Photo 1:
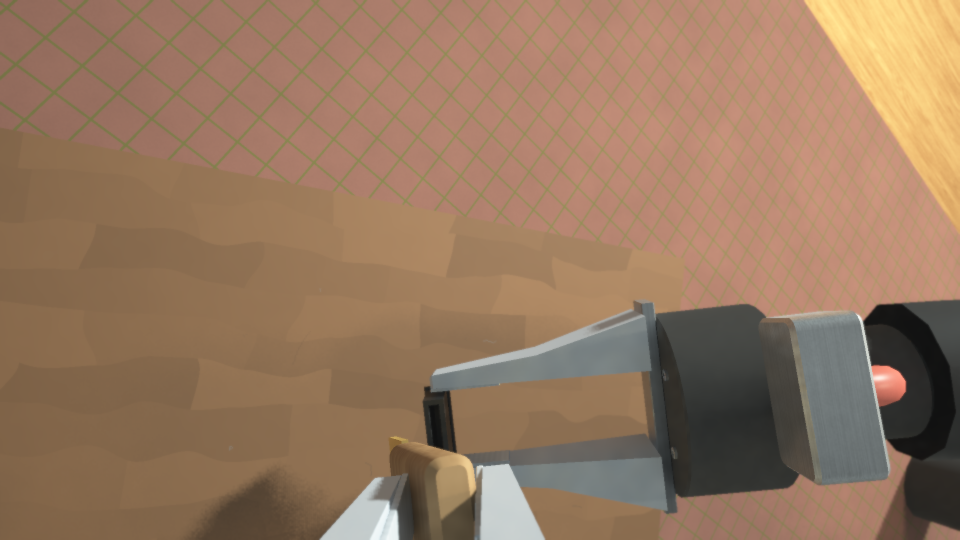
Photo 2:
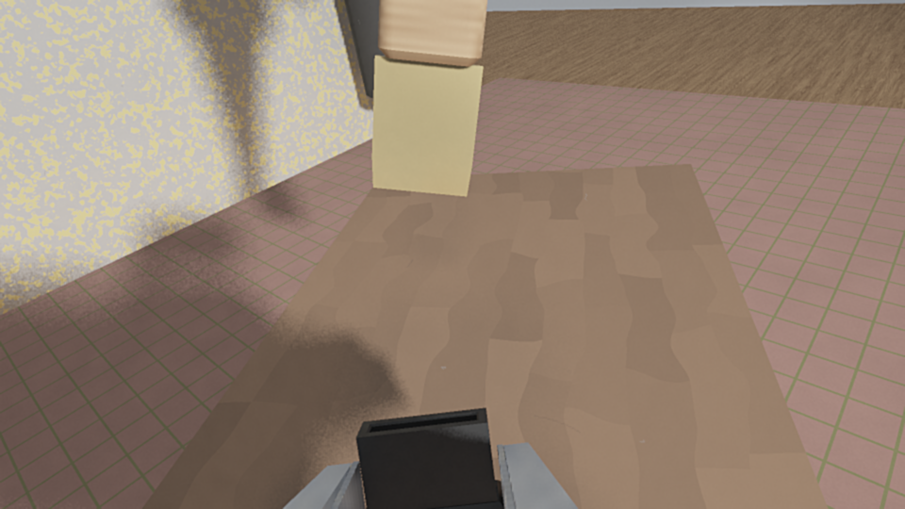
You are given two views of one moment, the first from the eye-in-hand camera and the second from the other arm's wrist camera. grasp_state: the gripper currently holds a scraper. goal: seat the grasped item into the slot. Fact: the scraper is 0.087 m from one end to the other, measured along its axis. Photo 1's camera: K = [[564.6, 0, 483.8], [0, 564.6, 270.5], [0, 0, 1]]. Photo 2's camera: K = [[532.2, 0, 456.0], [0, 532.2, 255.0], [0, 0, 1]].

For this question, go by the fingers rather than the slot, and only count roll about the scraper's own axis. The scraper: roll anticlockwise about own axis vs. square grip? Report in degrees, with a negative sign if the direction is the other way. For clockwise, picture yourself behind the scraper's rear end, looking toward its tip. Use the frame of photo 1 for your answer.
2
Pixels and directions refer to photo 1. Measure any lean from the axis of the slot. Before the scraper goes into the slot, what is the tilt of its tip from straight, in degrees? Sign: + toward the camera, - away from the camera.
-20°
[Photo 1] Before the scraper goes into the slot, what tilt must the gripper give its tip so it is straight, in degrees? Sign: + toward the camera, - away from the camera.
+20°
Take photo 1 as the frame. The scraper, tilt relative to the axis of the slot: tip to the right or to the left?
Left
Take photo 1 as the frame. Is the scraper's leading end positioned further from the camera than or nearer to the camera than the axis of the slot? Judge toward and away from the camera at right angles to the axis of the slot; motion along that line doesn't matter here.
Nearer
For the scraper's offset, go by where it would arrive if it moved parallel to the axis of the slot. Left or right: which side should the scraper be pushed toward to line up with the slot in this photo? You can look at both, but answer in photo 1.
right
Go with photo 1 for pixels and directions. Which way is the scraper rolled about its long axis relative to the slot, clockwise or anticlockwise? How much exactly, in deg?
0 deg
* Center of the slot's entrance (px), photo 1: (436, 435)
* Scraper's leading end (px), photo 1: (393, 472)
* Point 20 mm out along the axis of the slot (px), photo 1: (432, 450)
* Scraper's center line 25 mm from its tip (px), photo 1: (405, 480)
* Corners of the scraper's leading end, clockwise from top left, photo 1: (388, 437), (391, 437), (398, 508), (395, 508)
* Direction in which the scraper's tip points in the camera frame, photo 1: [-0.30, 0.23, 0.93]
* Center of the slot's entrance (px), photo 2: (423, 422)
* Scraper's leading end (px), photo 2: (420, 191)
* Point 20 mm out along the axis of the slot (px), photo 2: (412, 344)
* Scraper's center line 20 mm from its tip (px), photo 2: (425, 111)
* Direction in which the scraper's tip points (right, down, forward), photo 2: [-0.10, 0.90, 0.42]
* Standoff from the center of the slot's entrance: 56.7 mm
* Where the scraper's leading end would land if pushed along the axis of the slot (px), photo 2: (448, 404)
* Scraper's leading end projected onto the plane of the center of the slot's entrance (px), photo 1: (413, 424)
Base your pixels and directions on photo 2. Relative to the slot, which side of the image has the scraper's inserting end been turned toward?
Left
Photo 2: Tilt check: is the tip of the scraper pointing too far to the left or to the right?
left
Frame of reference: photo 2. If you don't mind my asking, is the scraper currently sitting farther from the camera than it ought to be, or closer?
farther
